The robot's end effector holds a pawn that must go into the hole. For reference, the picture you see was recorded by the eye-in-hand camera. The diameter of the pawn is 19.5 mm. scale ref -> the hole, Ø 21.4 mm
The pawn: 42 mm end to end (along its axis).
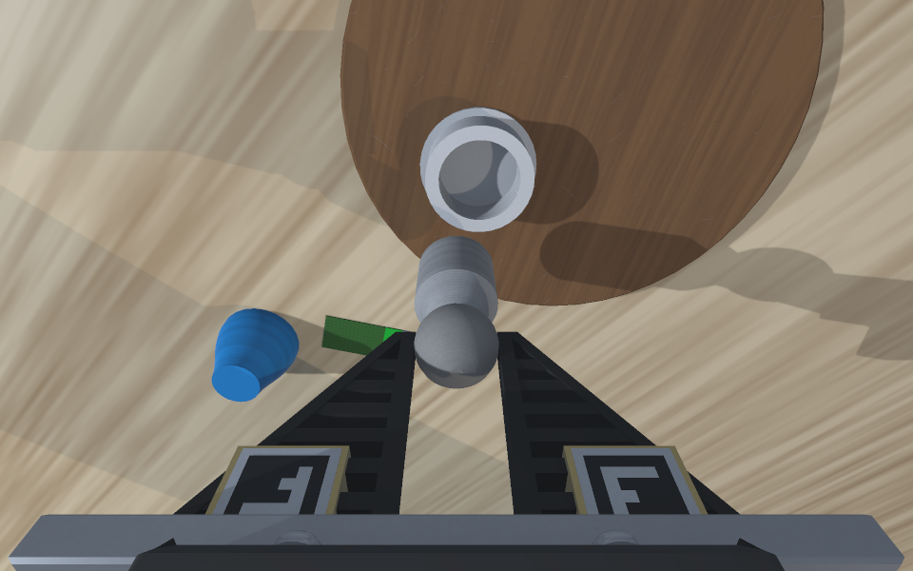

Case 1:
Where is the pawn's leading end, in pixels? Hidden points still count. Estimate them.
(456, 268)
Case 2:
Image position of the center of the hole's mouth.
(479, 181)
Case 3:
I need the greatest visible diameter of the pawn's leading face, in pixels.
70
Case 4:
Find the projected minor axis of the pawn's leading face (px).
61
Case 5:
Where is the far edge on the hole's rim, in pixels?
(480, 219)
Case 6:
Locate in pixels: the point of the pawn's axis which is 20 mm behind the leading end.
(456, 310)
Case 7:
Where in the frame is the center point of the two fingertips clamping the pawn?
(456, 340)
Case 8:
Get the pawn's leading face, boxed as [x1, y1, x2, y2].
[421, 237, 490, 298]
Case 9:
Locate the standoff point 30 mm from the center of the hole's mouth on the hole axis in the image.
(485, 228)
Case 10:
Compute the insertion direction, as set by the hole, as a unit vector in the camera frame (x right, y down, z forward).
[0.00, -0.50, 0.87]
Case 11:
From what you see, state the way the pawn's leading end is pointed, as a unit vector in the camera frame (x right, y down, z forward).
[0.00, -0.51, 0.86]
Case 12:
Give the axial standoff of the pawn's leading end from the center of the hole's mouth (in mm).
9.6
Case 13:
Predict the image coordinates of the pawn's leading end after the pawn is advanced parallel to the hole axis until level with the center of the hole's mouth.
(456, 252)
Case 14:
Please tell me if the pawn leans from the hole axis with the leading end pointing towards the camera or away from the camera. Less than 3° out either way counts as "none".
none
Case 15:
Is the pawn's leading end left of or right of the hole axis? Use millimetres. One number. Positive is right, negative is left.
-7.1
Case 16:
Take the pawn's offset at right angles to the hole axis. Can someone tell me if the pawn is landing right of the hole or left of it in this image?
It's landing left of it.
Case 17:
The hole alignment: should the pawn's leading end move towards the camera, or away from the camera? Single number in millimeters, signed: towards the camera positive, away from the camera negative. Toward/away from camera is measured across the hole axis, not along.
20.2
